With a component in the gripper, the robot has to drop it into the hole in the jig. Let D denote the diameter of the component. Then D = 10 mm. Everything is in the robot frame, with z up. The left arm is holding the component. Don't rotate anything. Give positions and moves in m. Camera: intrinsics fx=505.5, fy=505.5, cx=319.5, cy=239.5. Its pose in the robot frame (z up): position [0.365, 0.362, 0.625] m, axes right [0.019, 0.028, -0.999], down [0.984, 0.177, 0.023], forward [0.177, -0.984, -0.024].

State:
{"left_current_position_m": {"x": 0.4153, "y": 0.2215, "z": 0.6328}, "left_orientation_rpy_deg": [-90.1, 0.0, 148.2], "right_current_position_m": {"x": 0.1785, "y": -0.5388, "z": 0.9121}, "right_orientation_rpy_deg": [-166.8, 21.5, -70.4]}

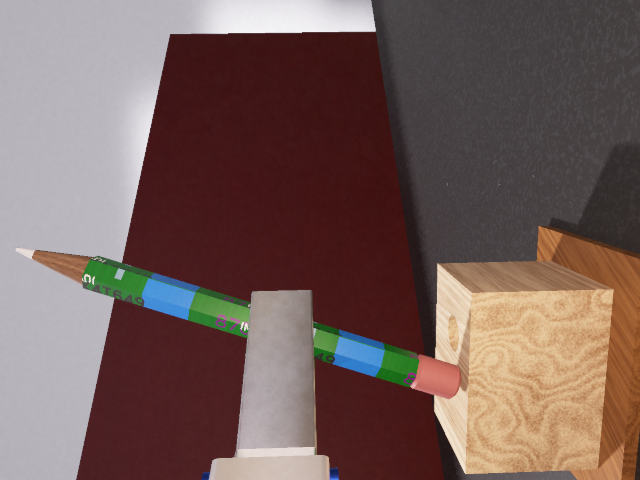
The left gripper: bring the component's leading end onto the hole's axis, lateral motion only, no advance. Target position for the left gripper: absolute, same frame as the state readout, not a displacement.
{"x": 0.4031, "y": 0.2133, "z": 0.6328}
